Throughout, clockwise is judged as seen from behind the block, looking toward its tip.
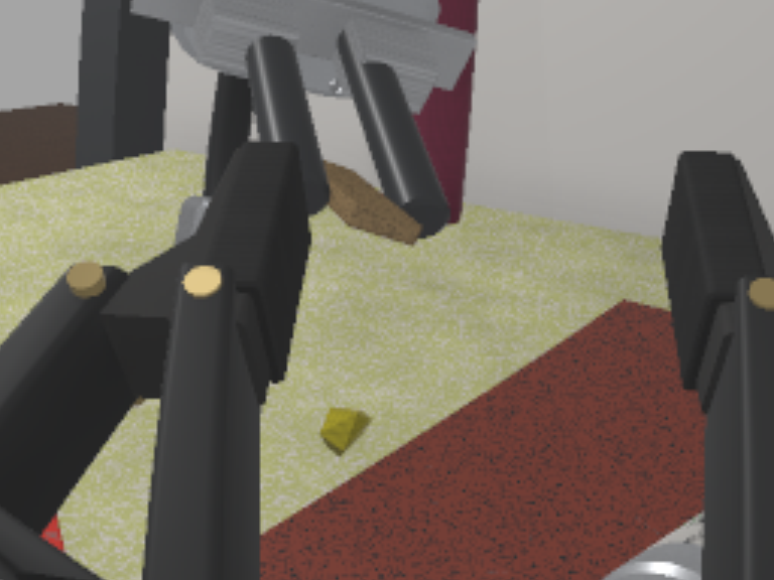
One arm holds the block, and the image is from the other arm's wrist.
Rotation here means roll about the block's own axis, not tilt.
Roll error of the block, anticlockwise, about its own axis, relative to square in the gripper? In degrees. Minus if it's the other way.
7
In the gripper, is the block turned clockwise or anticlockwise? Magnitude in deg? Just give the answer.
7 degrees anticlockwise
